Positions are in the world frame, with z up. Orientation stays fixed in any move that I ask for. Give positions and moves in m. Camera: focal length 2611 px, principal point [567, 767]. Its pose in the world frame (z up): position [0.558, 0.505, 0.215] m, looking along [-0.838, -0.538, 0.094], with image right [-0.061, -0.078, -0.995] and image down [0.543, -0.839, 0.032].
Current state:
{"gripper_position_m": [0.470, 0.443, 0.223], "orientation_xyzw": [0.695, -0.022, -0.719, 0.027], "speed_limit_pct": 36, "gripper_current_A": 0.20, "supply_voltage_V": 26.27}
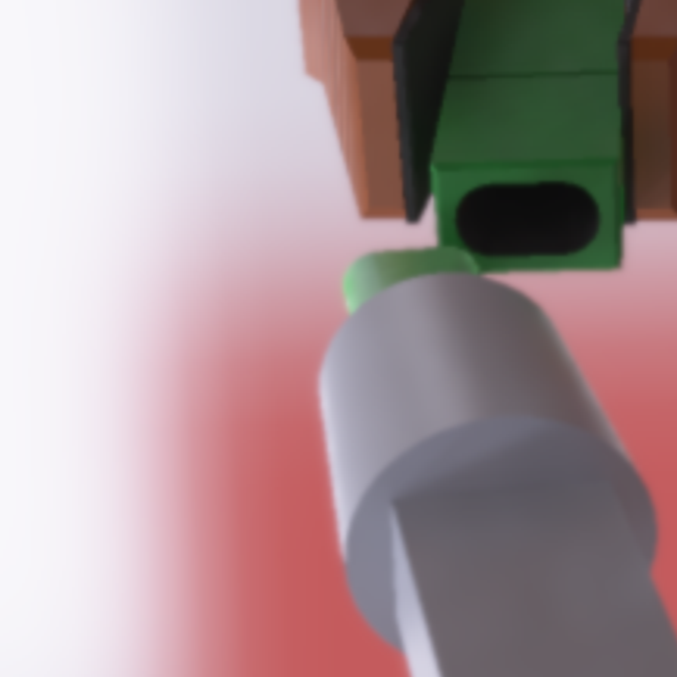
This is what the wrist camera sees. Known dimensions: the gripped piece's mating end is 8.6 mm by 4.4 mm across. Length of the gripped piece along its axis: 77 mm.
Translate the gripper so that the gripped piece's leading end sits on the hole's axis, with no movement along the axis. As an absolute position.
[0.470, 0.446, 0.216]
